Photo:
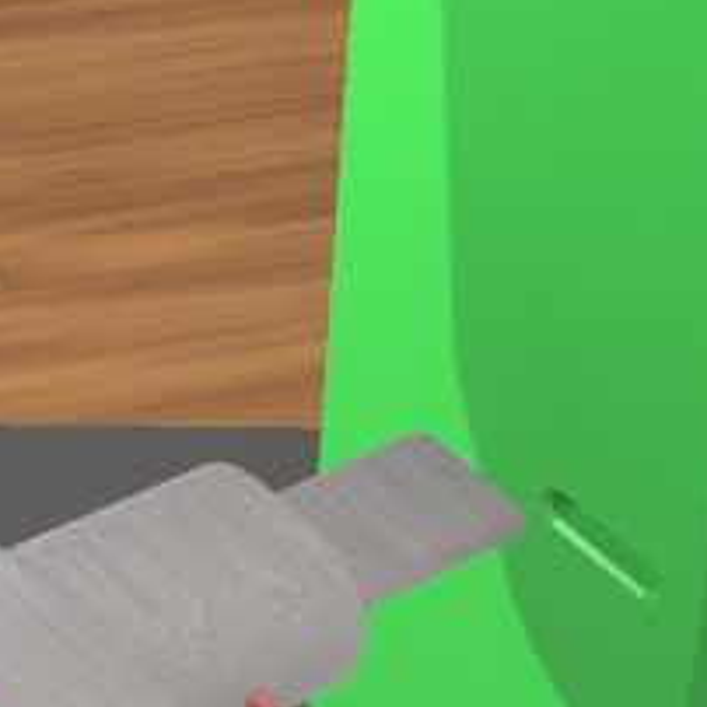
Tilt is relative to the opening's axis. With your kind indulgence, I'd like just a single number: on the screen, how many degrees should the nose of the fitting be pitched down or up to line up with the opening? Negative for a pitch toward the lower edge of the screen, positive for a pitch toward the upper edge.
-2°
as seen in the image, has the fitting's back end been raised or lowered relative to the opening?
it's been lowered.
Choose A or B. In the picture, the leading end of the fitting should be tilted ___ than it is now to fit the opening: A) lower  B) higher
A
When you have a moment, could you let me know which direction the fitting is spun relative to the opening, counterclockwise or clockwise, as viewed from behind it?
Clockwise
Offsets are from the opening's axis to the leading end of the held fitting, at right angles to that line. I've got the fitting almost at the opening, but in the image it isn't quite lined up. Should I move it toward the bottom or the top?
bottom
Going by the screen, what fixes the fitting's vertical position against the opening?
Bring it lower
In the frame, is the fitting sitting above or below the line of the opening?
Above
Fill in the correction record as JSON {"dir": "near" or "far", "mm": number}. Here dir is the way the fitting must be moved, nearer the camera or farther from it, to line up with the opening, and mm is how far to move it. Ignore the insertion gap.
{"dir": "near", "mm": 3.6}
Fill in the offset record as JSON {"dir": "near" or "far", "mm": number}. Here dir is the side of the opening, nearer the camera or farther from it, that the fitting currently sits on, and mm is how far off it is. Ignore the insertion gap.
{"dir": "far", "mm": 3.6}
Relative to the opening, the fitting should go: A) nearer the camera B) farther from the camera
A
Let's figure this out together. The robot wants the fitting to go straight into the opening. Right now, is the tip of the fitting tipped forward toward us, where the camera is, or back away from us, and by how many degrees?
Back away from us, 9 degrees.
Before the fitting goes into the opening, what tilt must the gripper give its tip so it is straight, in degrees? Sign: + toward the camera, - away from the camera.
+9°
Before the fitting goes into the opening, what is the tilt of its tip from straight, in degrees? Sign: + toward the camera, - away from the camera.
-9°
